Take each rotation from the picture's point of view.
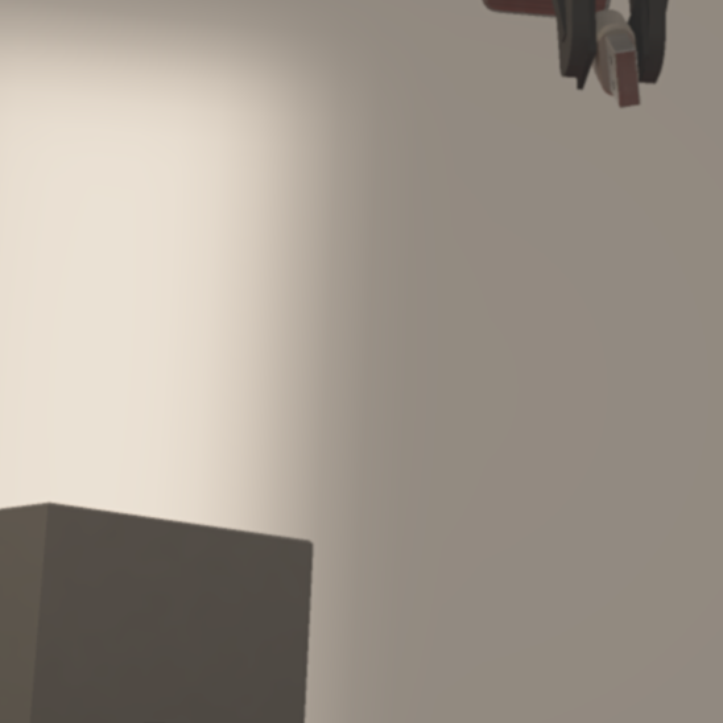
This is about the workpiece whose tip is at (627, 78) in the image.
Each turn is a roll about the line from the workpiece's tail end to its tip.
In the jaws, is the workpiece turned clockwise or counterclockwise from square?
counterclockwise
